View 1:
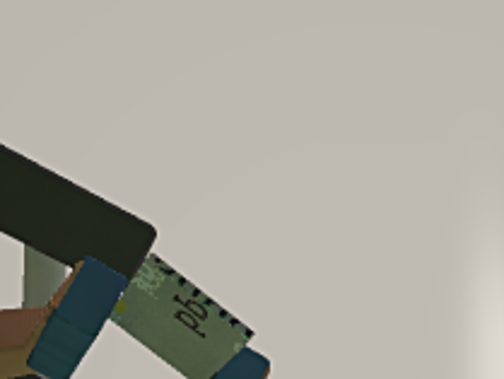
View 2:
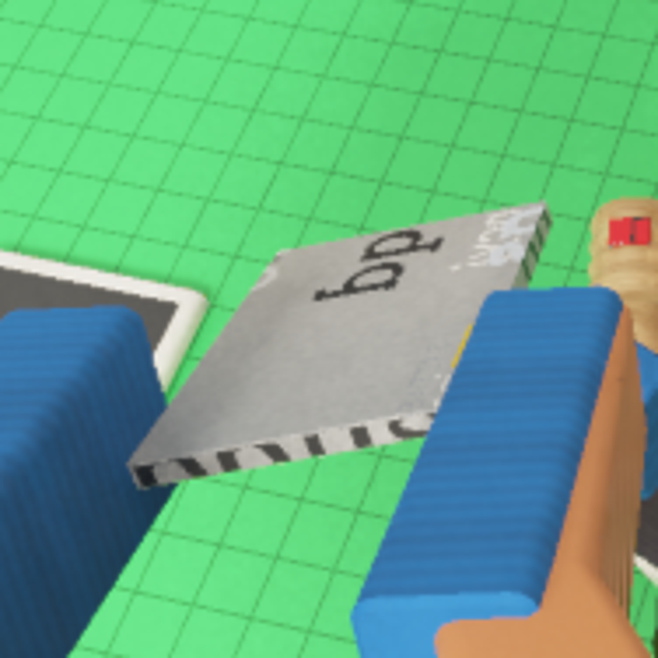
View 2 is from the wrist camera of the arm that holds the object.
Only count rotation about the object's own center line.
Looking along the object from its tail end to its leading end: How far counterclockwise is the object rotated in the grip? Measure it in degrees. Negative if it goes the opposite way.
9
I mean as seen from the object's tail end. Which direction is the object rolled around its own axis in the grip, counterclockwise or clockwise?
Counterclockwise
